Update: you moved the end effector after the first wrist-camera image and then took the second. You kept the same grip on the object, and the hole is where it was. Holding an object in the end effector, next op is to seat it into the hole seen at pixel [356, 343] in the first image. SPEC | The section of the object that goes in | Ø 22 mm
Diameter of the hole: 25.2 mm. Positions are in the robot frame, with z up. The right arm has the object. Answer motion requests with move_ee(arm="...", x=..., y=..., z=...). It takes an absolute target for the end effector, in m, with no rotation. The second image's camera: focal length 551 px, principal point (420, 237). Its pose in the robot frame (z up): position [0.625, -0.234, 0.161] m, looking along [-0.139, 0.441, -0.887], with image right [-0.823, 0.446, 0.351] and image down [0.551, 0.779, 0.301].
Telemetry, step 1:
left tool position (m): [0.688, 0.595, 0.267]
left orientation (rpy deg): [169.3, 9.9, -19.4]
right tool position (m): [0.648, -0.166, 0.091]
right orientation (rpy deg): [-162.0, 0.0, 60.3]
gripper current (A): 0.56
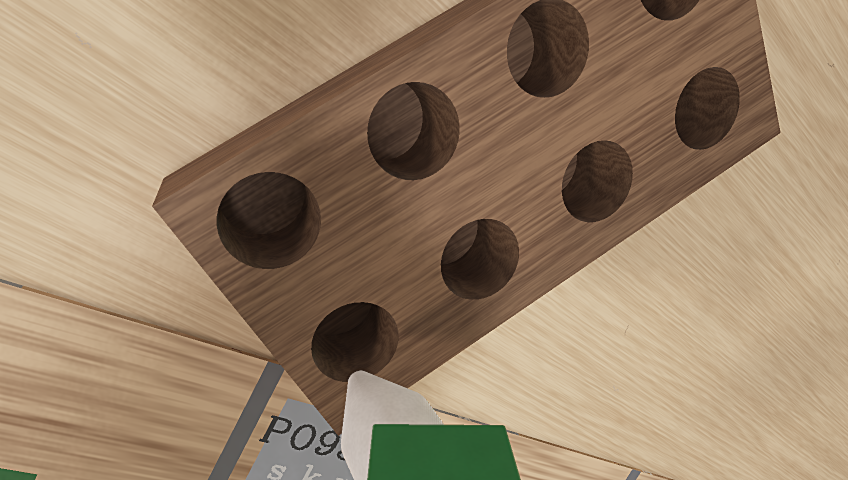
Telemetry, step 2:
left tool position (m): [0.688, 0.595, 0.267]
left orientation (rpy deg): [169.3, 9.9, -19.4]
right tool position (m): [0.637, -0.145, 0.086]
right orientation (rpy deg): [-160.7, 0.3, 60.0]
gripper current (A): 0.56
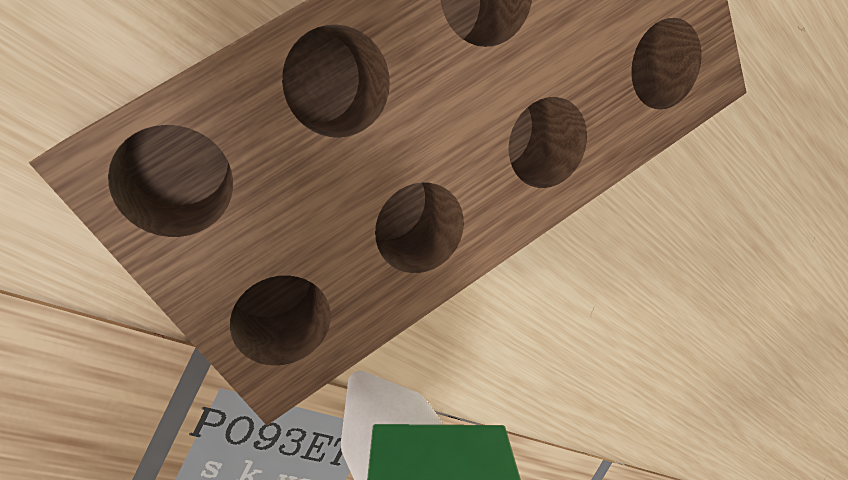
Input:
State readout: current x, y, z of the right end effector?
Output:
[0.637, -0.145, 0.086]
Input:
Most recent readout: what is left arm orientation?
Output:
[169.3, 9.9, -19.4]
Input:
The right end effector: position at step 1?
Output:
[0.648, -0.166, 0.091]
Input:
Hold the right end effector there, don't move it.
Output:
move_ee(arm="right", x=0.637, y=-0.145, z=0.086)
